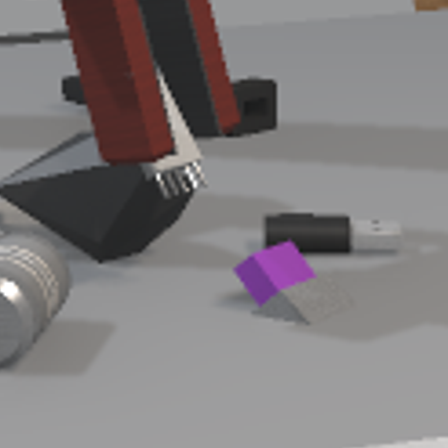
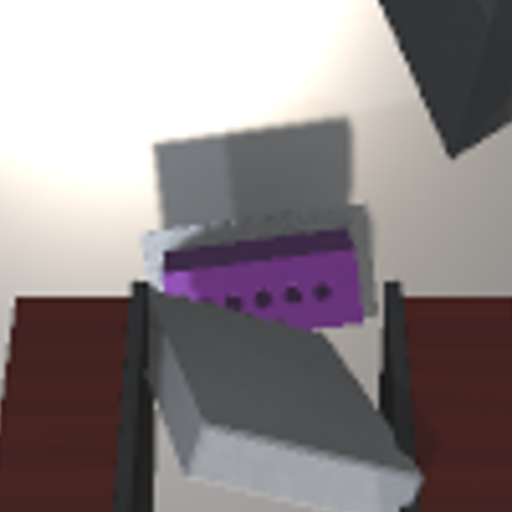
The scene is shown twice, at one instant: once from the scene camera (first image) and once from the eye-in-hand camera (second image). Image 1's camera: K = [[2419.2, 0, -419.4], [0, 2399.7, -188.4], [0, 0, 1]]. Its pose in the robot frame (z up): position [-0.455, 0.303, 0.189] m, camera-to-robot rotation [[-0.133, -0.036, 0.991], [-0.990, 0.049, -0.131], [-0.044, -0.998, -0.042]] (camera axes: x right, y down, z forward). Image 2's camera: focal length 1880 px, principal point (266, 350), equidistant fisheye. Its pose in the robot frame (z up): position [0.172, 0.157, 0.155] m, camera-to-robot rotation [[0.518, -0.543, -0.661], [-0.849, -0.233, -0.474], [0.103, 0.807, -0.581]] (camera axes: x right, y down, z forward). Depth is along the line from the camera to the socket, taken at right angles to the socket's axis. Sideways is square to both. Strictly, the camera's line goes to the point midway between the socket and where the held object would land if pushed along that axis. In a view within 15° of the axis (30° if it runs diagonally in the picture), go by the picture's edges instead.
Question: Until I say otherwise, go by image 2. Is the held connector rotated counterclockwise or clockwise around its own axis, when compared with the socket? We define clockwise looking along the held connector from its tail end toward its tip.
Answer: clockwise

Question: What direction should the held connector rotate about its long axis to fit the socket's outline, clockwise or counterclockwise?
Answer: counterclockwise

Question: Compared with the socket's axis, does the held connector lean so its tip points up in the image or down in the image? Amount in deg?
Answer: up, 5°

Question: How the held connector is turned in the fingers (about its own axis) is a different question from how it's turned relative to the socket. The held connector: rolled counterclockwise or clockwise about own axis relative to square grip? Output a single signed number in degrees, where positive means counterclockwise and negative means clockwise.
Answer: -18

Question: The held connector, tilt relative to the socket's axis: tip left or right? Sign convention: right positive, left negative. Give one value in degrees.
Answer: -9

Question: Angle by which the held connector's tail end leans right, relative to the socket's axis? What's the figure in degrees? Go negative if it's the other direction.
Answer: +9

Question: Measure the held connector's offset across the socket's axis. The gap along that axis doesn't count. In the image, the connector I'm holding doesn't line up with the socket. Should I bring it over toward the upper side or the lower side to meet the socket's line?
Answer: lower

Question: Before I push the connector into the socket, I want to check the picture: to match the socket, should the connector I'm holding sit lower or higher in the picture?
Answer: lower
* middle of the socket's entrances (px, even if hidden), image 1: (262, 254)
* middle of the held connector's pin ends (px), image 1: (186, 192)
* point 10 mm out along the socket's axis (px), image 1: (235, 218)
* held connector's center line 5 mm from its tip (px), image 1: (177, 172)
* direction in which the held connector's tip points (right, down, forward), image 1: [0.32, 0.82, -0.47]
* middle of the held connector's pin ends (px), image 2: (215, 308)
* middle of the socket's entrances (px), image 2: (263, 298)
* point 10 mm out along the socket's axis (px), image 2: (266, 325)
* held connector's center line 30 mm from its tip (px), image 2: (294, 456)
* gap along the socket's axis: 21.1 mm
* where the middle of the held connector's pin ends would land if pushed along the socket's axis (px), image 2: (215, 254)
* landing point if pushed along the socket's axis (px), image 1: (241, 268)
